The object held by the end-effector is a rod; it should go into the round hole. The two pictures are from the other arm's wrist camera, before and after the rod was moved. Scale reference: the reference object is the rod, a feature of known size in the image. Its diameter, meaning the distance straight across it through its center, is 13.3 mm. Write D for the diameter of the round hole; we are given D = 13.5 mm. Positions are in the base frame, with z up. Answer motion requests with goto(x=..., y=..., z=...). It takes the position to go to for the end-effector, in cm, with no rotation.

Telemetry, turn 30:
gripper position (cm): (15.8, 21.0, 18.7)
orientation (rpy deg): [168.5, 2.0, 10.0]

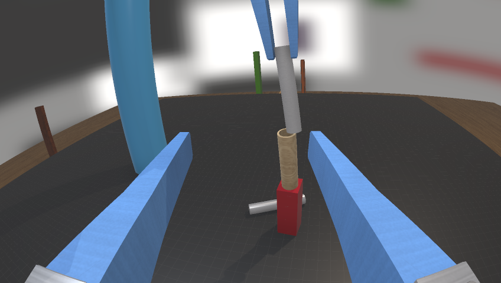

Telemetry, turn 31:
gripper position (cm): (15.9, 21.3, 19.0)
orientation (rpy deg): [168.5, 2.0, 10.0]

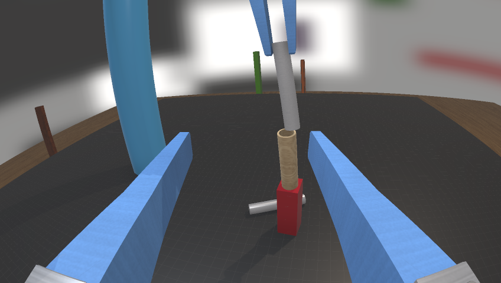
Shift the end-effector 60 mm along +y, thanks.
goto(x=15.9, y=27.3, z=19.0)

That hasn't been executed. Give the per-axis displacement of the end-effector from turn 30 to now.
(0.1, 0.3, 0.3)
